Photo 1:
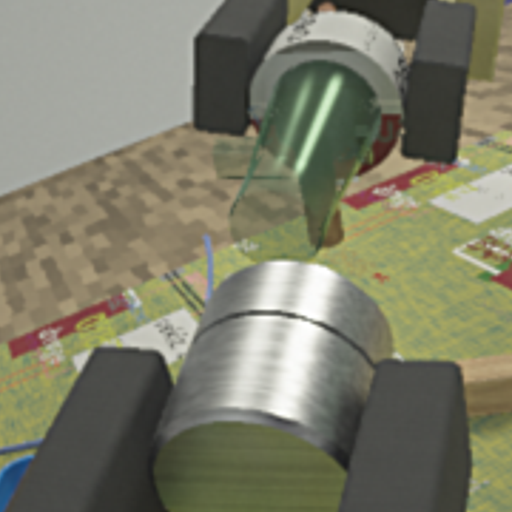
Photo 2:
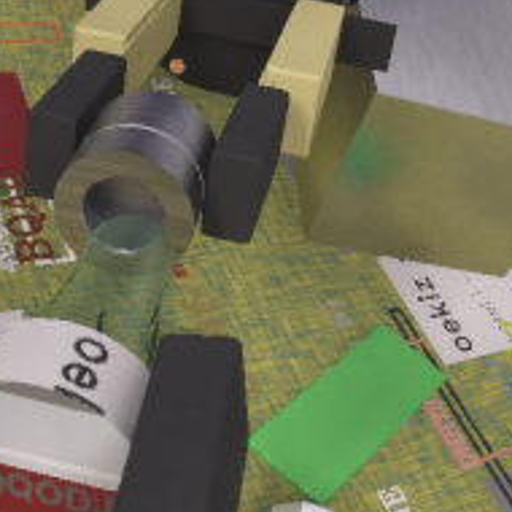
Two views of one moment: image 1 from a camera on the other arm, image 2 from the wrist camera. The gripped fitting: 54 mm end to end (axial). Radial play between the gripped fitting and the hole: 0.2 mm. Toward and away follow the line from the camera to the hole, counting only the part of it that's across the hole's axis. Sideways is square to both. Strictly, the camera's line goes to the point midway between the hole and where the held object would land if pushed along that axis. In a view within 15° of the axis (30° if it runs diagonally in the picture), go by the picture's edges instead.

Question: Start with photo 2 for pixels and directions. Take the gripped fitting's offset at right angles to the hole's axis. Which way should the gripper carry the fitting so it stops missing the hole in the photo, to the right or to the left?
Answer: It should carry it to the left.

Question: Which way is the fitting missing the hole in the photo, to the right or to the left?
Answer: It's missing it to the right.

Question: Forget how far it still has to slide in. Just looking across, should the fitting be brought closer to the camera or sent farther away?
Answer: farther away

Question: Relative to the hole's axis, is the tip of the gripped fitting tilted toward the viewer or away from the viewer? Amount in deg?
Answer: toward, 1°
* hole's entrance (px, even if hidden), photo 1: (297, 341)
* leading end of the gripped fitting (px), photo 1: (274, 231)
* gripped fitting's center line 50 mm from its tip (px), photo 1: (333, 90)
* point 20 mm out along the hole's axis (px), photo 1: (320, 261)
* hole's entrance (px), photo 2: (122, 216)
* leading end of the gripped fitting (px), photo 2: (134, 252)
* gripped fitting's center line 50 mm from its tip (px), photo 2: (47, 446)
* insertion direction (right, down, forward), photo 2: [0.05, -0.46, 0.89]
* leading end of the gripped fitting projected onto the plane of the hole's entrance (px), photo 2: (157, 196)
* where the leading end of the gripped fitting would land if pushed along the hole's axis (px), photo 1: (246, 308)
